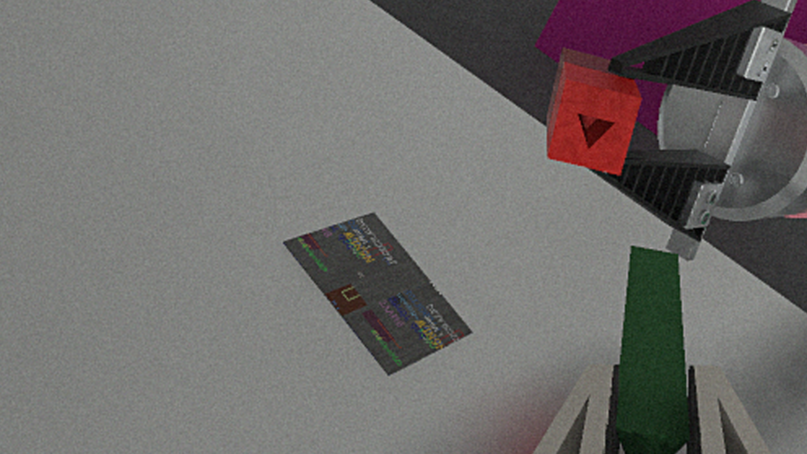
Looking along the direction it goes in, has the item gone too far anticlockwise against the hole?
Yes
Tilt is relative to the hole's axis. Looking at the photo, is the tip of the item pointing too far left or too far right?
It's pointing too far right.
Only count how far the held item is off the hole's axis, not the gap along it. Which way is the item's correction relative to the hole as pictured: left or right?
Left
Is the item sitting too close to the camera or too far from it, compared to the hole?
Too far
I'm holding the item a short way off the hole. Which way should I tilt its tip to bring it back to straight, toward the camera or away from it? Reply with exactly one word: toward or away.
toward
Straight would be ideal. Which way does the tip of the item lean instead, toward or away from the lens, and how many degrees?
Away from the lens, 8°
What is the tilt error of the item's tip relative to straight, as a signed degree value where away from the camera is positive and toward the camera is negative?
+8°
